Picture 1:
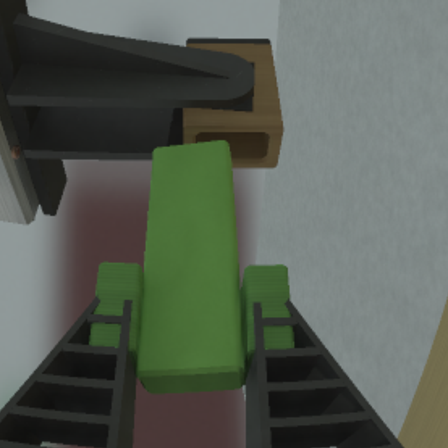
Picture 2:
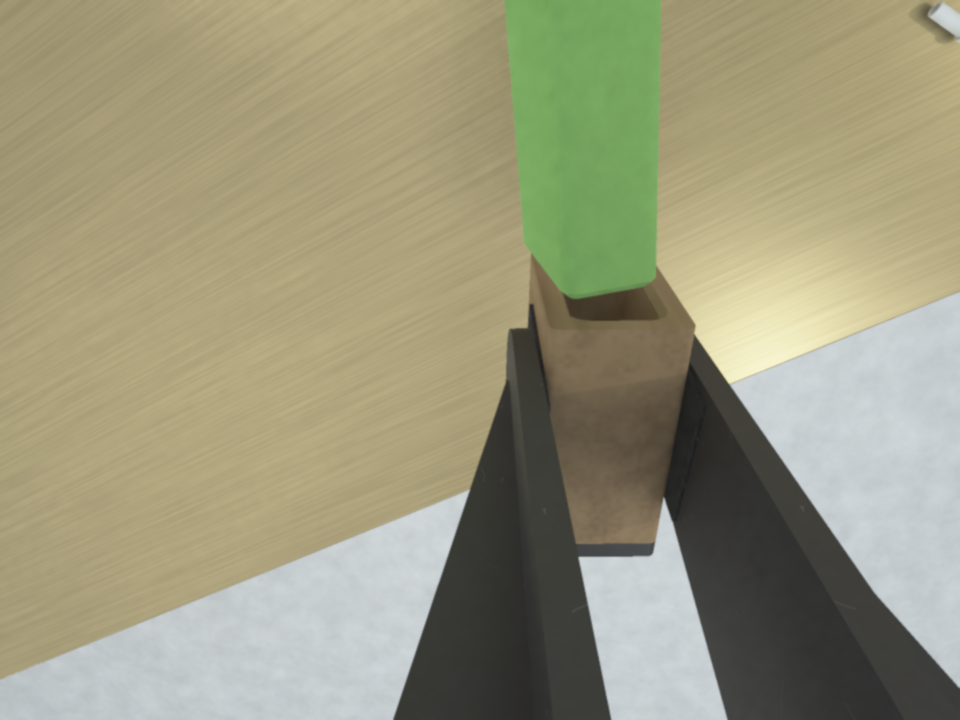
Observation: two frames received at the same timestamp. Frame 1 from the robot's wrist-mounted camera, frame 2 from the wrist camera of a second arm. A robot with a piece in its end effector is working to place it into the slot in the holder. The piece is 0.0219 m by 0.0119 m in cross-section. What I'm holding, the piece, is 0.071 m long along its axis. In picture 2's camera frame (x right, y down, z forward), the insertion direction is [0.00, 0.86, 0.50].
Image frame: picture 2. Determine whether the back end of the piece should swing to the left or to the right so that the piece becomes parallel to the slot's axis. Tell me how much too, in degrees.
right, 6.7°
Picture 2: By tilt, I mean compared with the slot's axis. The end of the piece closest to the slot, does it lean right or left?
It leans right.
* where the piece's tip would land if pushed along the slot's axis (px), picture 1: (193, 135)
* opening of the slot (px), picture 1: (232, 148)
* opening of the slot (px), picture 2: (604, 284)
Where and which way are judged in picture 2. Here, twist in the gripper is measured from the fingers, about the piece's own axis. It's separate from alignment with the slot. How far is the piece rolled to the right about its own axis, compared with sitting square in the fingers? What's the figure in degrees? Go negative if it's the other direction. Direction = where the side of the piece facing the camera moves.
9.4
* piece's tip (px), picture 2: (584, 264)
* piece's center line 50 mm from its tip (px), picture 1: (192, 302)
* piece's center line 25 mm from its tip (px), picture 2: (577, 59)
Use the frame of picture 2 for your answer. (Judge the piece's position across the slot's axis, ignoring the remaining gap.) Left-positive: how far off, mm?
3 mm
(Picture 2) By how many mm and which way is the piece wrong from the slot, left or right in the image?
3 mm left
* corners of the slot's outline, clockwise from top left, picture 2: (553, 257), (629, 257), (664, 317), (573, 317)
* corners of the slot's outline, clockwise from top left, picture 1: (195, 134), (270, 134), (266, 161), (195, 161)
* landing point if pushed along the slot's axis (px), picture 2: (579, 319)
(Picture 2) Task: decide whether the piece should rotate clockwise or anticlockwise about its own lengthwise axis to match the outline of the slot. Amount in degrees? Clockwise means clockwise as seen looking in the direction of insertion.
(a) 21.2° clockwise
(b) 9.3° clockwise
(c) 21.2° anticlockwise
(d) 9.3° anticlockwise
b
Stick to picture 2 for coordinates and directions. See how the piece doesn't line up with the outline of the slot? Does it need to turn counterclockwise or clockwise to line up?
clockwise
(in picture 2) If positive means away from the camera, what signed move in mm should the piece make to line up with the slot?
+13 mm
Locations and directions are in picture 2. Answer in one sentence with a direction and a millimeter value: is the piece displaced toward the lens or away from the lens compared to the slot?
It is displaced 13 mm toward the lens.
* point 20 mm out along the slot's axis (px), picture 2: (618, 152)
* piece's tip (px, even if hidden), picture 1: (192, 156)
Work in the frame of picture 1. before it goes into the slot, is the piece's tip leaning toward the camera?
no
